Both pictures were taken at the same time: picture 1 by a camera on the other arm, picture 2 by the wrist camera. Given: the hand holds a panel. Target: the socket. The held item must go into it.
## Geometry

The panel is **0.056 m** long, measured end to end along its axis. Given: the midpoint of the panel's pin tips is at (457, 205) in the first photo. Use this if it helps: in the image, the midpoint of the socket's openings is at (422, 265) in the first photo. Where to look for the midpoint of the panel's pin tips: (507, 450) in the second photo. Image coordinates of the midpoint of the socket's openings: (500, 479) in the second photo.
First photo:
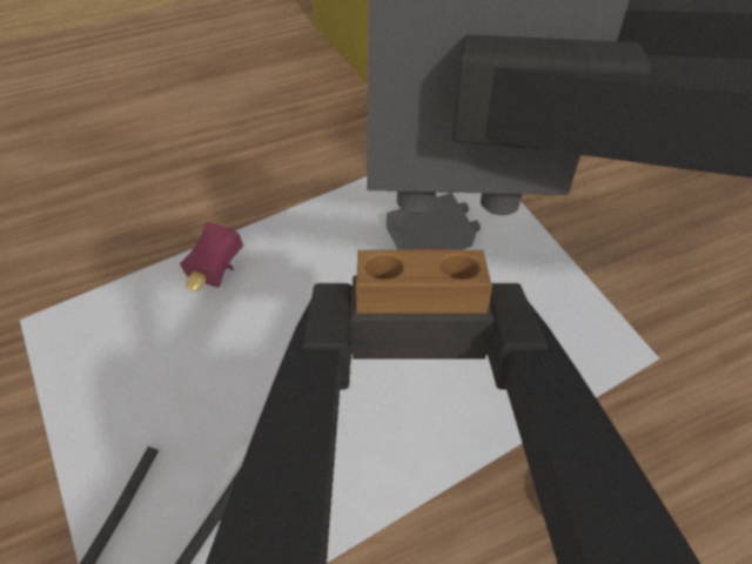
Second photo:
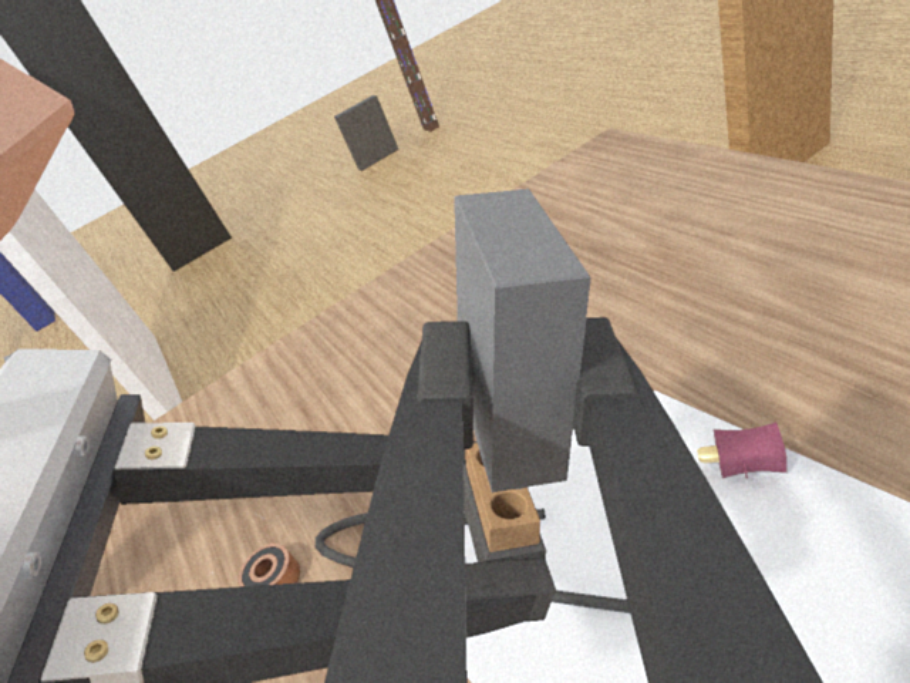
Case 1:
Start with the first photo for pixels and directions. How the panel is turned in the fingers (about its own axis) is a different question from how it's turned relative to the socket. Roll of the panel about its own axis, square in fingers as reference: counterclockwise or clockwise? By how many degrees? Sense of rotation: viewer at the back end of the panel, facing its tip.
10° counterclockwise

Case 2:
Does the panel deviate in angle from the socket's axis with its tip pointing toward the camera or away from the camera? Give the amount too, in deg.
0°

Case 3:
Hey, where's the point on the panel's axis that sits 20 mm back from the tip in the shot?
(471, 110)

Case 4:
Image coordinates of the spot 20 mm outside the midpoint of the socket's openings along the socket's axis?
(428, 188)

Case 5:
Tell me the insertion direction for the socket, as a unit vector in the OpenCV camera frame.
[0.00, 0.75, 0.67]

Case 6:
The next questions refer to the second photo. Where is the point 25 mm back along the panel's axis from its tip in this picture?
(510, 366)

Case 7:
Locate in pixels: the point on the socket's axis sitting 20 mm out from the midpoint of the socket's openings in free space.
(501, 420)

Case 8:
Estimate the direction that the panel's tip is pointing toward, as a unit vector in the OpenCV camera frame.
[0.02, 0.81, 0.59]

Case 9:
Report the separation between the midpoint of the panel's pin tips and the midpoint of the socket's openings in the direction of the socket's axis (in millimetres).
16.1

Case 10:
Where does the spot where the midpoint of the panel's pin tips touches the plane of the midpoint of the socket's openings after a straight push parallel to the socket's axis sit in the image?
(505, 497)

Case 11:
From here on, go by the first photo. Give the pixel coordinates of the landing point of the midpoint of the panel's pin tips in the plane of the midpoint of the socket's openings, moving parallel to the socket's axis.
(449, 266)
